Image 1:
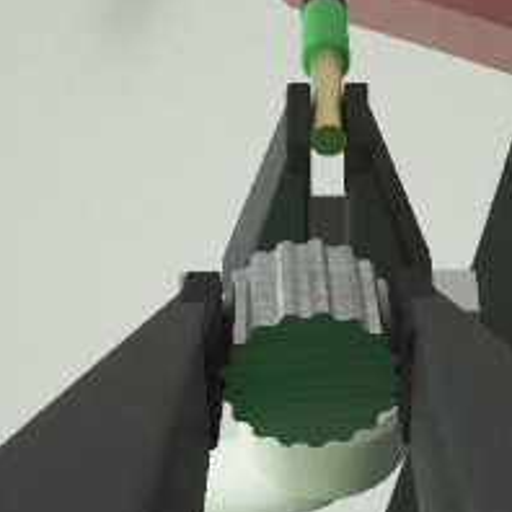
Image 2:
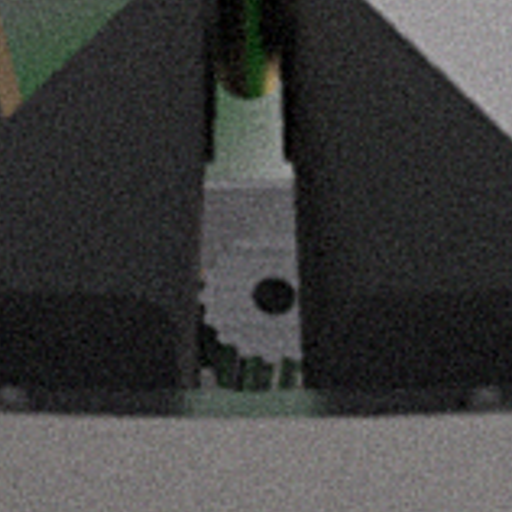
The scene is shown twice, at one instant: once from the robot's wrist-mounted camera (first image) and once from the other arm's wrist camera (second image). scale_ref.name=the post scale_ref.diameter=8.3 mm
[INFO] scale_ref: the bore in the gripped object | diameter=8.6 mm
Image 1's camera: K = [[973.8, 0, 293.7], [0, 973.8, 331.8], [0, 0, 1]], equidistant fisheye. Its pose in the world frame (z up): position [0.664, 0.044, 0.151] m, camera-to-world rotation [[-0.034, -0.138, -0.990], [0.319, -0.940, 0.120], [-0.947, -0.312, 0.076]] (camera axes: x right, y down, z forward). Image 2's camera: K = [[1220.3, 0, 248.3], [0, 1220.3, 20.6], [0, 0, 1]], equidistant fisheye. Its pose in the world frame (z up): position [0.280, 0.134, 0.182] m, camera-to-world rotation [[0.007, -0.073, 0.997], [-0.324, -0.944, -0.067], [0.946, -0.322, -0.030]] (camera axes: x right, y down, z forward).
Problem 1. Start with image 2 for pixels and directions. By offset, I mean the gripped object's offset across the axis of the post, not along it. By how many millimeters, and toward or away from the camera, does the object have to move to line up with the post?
4 mm toward the camera.

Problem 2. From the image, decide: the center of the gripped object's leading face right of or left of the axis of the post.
right

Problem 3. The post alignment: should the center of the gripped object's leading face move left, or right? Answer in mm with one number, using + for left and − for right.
+5

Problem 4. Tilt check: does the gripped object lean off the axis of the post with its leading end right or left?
right
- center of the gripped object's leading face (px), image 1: [305, 308]
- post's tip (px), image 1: [328, 140]
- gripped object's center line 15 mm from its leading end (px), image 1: [310, 367]
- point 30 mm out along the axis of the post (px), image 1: [330, 206]
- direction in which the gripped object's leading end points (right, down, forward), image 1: [-0.04, -0.63, 0.77]
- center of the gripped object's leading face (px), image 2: [274, 295]
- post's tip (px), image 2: [248, 76]
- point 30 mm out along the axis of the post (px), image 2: [248, 195]
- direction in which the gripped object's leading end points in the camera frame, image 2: [0.05, -0.68, -0.73]
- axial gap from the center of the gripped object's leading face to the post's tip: 70 mm
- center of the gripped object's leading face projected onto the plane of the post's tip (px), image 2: [282, 55]
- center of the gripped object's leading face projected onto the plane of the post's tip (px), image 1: [307, 126]
